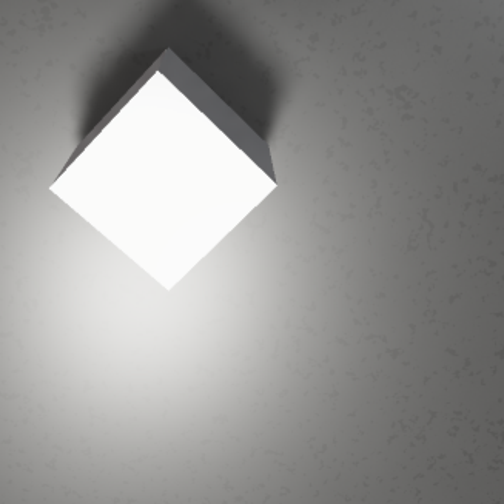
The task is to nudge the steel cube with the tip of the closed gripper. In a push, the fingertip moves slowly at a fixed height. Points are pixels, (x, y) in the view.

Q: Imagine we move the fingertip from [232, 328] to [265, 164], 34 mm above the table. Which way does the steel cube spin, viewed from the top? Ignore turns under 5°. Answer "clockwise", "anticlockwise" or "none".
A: anticlockwise
